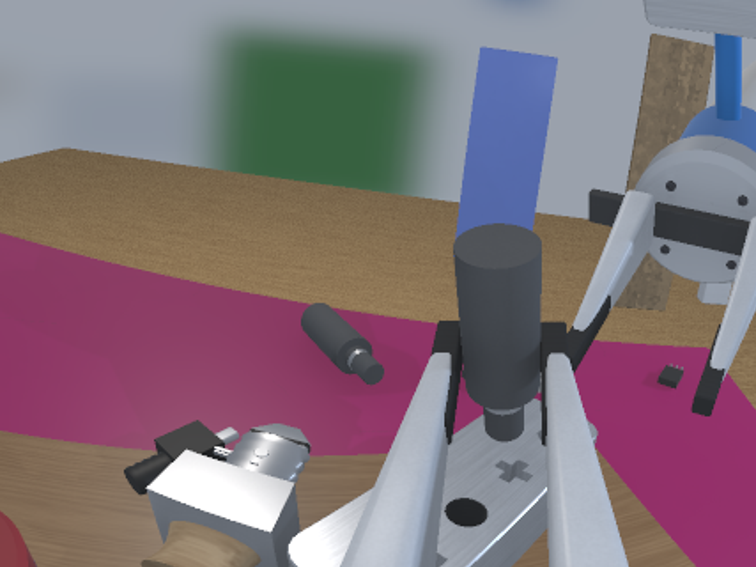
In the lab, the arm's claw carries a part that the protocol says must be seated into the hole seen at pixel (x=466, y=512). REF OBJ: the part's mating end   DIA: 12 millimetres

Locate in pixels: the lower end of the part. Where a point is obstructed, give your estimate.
[504, 427]
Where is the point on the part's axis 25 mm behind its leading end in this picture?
[502, 369]
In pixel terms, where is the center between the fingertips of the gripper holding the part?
[502, 334]
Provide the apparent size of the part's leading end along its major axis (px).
37
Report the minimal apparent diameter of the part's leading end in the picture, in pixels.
28
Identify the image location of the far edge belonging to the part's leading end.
[505, 414]
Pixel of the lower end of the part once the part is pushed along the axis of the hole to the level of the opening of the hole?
[495, 488]
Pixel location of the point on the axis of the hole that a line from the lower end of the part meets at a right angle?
[474, 450]
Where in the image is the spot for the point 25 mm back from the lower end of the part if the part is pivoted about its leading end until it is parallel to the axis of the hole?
[515, 357]
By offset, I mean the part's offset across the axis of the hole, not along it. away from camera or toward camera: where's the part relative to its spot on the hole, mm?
away from camera, 13.6 mm
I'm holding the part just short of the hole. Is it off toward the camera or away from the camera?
It's off away from the camera.
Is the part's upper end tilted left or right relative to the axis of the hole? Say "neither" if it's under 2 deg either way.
Left
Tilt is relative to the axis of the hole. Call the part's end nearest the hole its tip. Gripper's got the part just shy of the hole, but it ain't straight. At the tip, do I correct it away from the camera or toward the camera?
Toward
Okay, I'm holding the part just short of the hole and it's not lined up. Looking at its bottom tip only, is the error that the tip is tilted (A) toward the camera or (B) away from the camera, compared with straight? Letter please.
B
